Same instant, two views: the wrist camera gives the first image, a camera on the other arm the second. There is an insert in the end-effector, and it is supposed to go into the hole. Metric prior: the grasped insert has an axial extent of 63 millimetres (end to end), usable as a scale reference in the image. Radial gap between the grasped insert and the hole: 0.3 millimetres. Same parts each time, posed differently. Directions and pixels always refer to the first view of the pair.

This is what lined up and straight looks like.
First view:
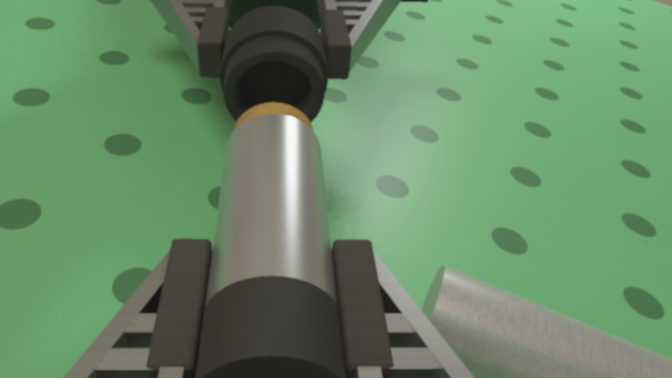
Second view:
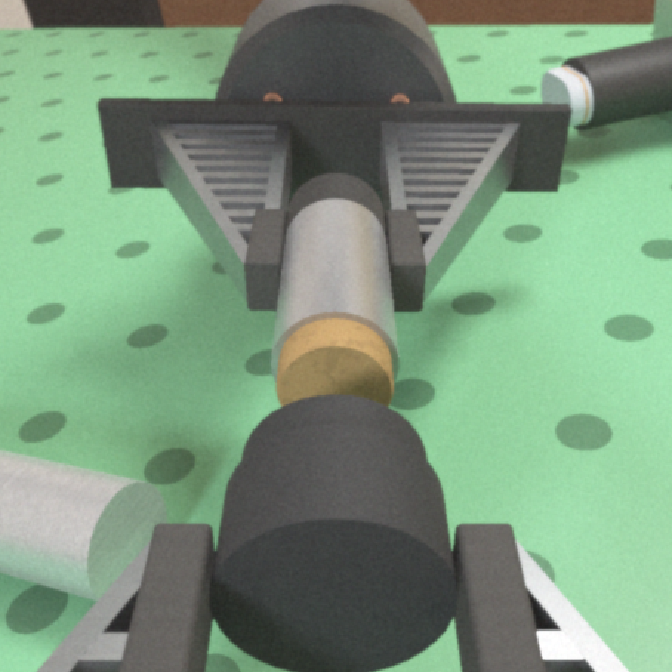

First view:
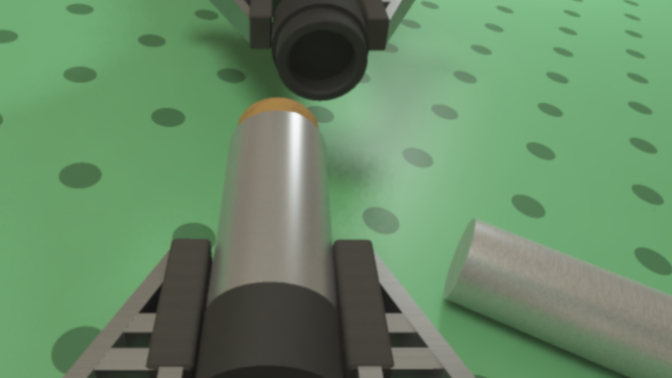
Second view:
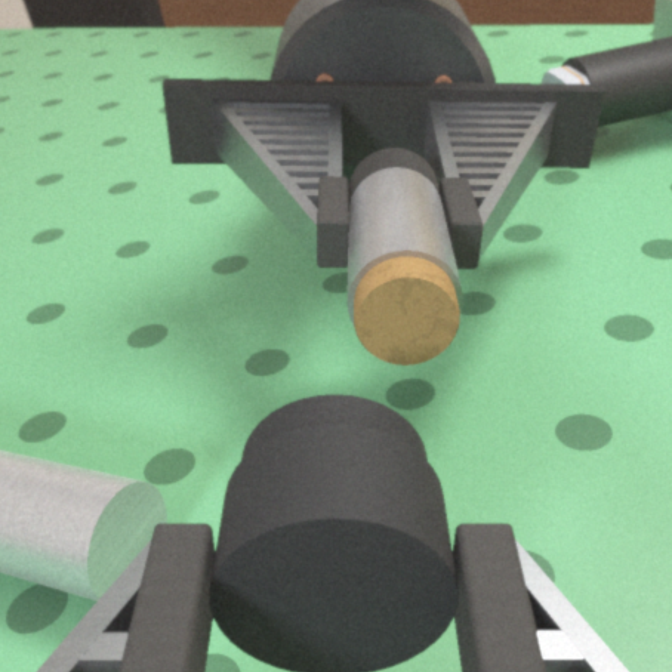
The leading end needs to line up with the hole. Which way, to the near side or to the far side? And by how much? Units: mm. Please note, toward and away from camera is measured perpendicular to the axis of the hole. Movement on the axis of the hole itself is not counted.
3 mm to the far side
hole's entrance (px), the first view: [322, 63]
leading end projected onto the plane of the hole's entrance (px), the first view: [278, 57]

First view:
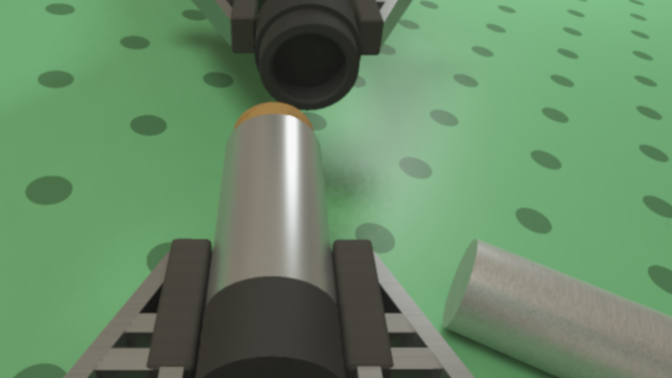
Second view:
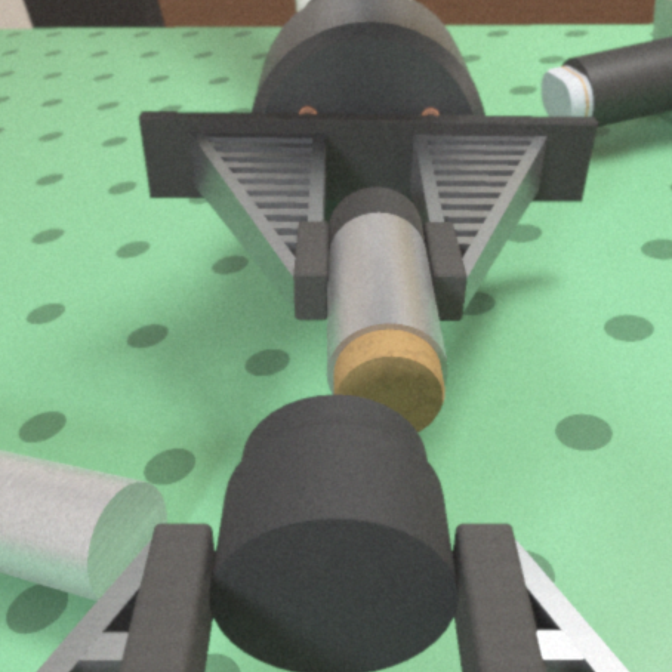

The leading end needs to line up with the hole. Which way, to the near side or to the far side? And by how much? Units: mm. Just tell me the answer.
5 mm to the near side
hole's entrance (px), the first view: [309, 69]
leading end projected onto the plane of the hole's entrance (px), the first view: [274, 86]

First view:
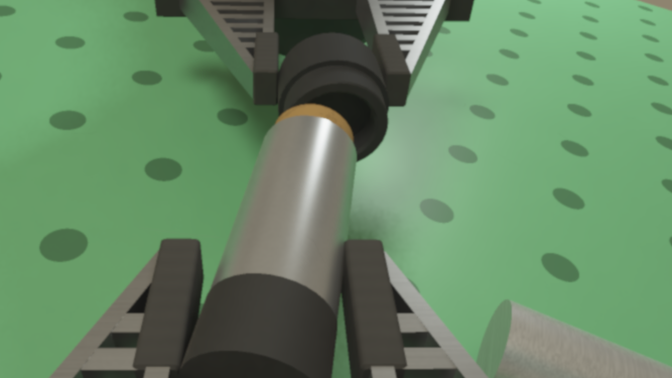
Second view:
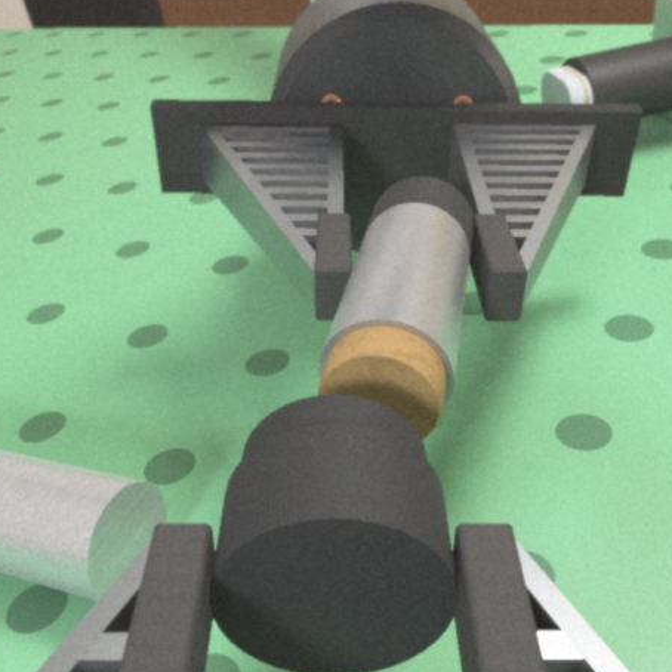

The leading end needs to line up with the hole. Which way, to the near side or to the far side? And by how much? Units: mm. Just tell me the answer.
5 mm to the far side
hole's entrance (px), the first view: [336, 127]
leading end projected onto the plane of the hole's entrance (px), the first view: [311, 115]

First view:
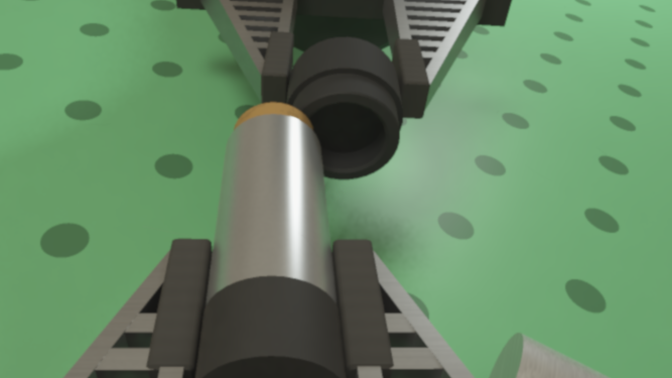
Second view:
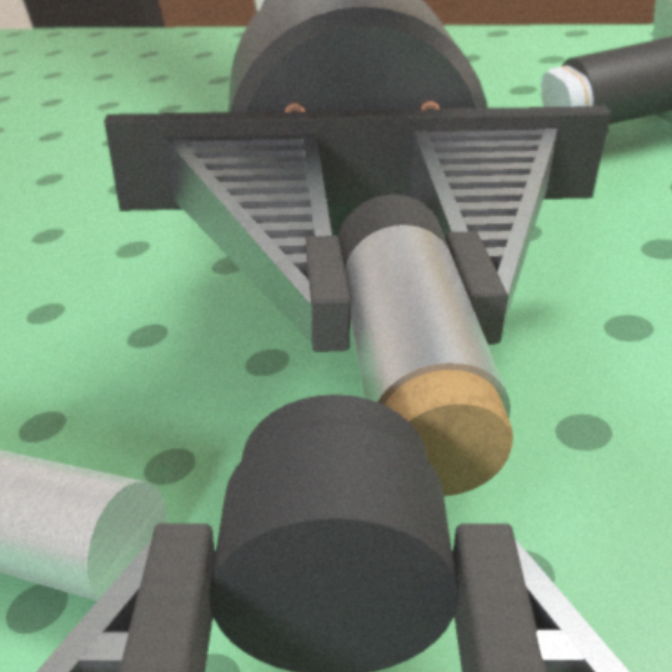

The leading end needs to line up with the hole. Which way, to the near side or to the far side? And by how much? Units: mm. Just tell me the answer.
1 mm to the far side
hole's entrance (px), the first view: [343, 139]
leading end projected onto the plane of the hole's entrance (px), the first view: [274, 130]

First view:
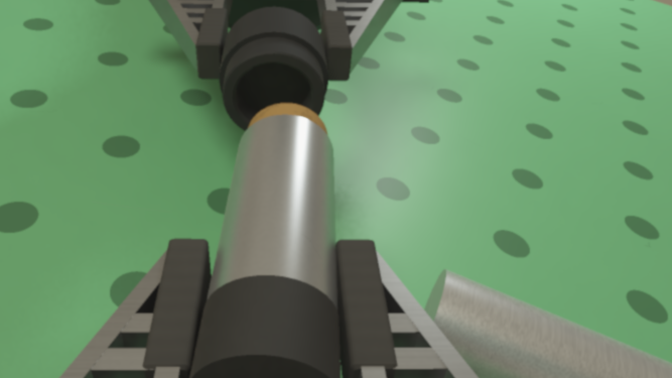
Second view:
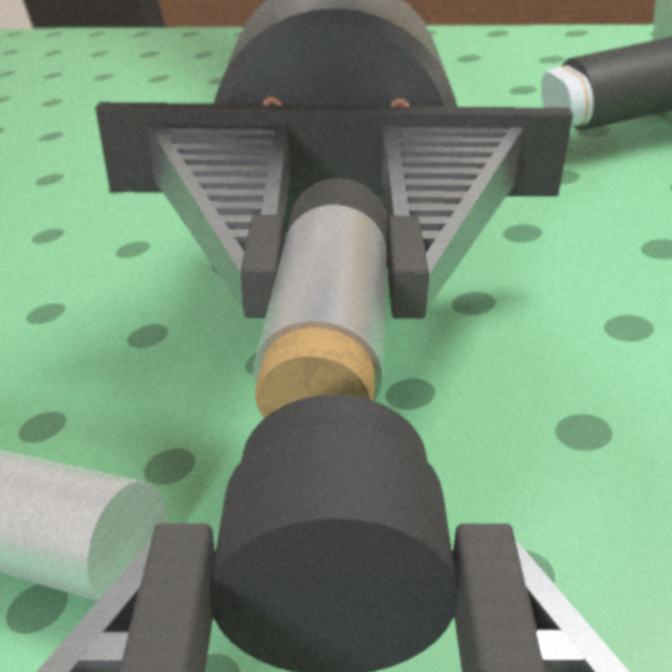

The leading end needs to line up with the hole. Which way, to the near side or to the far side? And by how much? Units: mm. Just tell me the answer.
1 mm to the near side
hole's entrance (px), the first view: [273, 98]
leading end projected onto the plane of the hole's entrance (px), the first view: [286, 100]
